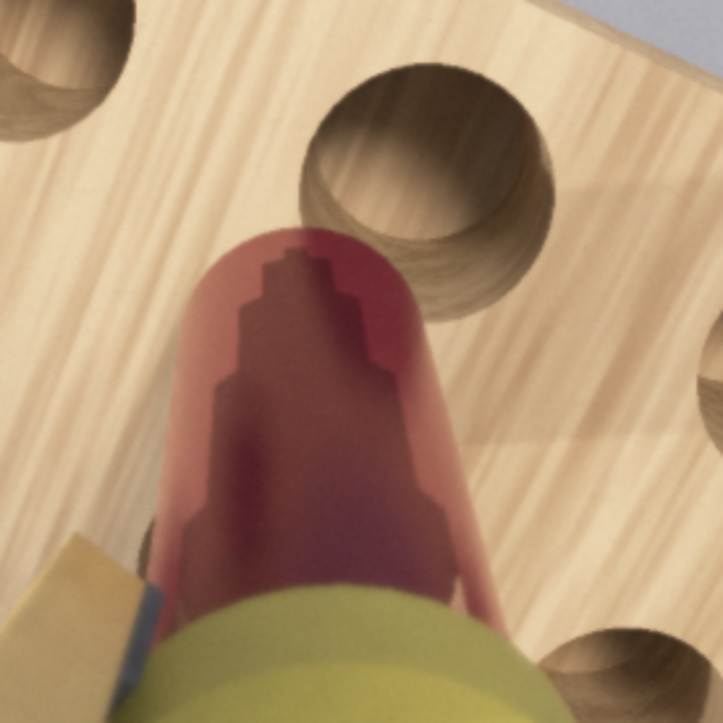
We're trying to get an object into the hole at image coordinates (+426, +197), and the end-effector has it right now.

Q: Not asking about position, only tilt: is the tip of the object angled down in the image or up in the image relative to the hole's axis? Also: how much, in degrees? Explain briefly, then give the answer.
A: Tip at (302, 347)
50 mm back along its center line: (313, 516)
If it were straight, that would be at (279, 487)
The difference has a component of 29.6 px down in the image
At about 10.62 px/mm, that's 29.6 / 10.62 = 2.8 mm
Its rear end leans asin(2.8 / 50) = 3° that way, so its tip points up in the image
Answer: Up, 3°
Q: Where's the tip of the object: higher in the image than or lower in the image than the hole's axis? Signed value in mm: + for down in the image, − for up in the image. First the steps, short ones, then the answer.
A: Tip at (302, 347), hole at (426, 197)
Gap along the axis ≈ 2.8 mm
Pushed straight in, it lands at (303, 340)
Its miss has a component of 144.6 px down in the image
Scale that way ≈ 8.82 px/mm
Offset = 144.6 / 8.82 = 16.4 mm
Answer: 16.4
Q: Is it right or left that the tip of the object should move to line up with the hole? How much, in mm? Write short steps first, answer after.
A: Tip at (302, 347), hole at (426, 197)
Gap along the axis ≈ 2.8 mm
Pushed straight in, it lands at (303, 340)
Its miss has a component of 121.6 px left
Scale that way ≈ 8.81 px/mm
Offset = 121.6 / 8.81 = 13.8 mm
Answer: Right, 13.8 mm
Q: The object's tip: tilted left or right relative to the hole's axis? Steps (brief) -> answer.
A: Tip at (302, 347)
50 mm back along its center line: (313, 516)
If it were straight, that would be at (279, 487)
The difference has a component of 34.3 px right
At about 11.19 px/mm, that's 34.3 / 11.19 = 3.1 mm
Its rear end leans asin(3.1 / 50) = 4° that way, so its tip points left
Answer: Left
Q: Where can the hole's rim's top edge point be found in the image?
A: (429, 62)
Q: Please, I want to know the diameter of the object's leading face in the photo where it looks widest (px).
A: 221 px
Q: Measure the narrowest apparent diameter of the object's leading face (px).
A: 212 px
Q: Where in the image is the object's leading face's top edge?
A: (302, 237)
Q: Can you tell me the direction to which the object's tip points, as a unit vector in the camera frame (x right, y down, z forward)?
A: [-0.03, -0.46, 0.89]
